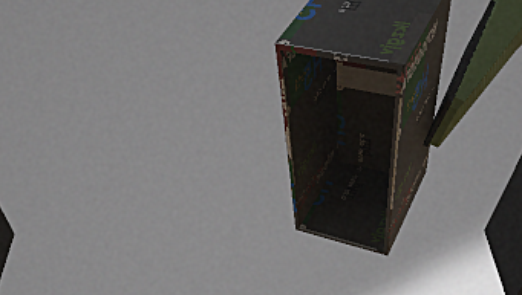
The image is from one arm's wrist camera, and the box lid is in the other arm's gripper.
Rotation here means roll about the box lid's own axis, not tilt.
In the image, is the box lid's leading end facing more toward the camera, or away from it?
Toward
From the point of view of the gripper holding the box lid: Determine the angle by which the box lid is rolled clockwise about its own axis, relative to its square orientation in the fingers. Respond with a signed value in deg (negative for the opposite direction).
16
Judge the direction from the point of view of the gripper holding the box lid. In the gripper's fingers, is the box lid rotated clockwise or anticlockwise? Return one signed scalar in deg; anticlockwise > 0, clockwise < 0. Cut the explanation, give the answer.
-16
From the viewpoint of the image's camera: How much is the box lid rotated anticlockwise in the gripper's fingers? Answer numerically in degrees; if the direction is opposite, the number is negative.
16
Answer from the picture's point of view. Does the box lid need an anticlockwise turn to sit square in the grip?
No
